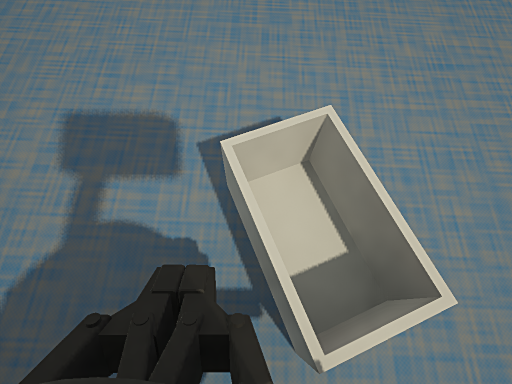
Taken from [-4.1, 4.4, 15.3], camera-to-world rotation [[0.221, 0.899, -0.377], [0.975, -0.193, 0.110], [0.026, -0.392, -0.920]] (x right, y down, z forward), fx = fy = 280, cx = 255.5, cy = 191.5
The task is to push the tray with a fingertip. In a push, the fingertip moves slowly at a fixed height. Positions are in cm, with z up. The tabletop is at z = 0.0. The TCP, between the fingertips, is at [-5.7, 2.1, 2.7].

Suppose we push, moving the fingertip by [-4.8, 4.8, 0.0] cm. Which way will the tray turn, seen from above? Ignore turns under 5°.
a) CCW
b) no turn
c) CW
c

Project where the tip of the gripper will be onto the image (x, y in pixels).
[270, 165]

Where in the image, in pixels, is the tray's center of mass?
[311, 231]

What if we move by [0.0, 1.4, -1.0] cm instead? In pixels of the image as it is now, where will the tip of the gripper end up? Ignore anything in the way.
[221, 279]

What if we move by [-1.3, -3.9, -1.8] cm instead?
[111, 279]

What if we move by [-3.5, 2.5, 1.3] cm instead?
[227, 187]

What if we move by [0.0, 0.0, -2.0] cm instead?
[195, 287]
